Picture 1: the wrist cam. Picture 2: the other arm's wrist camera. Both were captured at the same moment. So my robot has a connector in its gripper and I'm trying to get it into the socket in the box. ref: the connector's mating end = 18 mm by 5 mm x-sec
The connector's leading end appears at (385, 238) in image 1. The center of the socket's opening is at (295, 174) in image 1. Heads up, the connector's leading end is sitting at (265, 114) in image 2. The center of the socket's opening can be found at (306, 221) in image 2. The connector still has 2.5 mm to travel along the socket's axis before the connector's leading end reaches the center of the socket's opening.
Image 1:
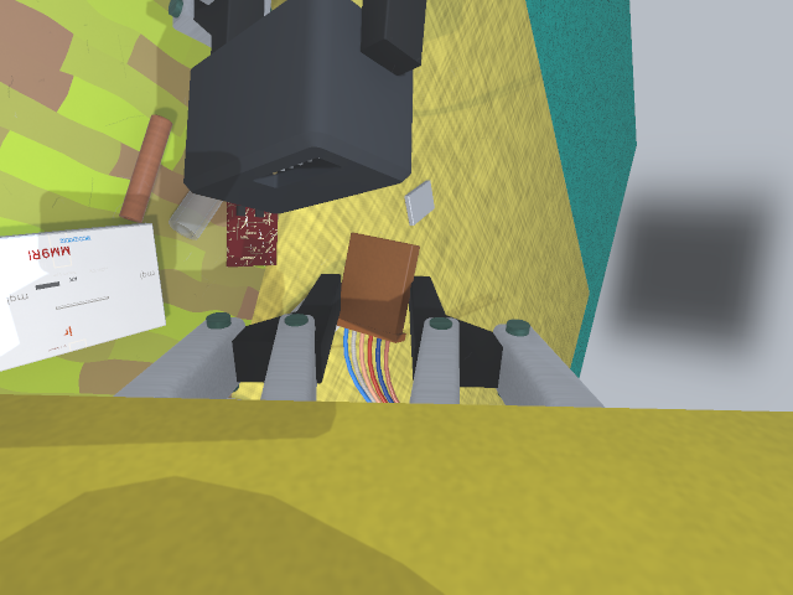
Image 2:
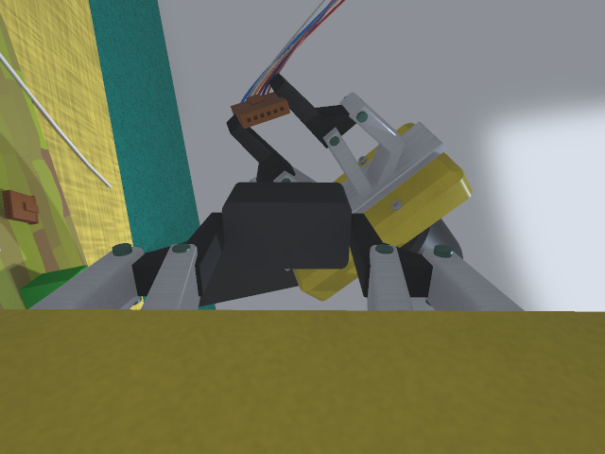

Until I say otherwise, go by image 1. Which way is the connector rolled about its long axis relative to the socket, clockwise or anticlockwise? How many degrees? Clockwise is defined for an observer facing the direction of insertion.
16° clockwise

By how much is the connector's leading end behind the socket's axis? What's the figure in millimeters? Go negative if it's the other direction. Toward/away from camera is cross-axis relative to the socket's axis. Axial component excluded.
+38

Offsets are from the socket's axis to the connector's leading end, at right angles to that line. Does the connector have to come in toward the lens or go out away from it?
in

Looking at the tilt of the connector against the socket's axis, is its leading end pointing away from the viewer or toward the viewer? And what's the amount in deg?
13° toward

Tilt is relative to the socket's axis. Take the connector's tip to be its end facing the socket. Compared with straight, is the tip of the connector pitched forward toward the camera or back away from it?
The tip is pitched forward toward the camera.

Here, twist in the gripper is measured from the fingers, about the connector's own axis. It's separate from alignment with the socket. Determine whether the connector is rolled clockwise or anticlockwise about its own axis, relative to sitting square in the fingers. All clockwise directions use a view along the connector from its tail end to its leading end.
anticlockwise

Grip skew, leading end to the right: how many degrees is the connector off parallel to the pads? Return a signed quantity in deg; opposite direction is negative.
+10

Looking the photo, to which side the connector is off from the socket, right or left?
Right

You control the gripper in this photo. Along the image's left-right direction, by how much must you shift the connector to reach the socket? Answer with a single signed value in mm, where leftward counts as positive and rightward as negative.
+19 mm

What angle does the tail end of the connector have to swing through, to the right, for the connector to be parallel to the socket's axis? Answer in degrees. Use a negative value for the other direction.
+9
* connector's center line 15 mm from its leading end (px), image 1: (374, 296)
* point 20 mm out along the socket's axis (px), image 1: (290, 289)
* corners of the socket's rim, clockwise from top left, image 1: (251, 180), (317, 157), (343, 167), (276, 188)
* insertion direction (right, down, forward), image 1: [0.02, -1.00, 0.09]
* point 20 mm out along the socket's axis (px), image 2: (305, 203)
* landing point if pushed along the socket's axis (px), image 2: (264, 115)
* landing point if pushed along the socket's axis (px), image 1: (385, 229)
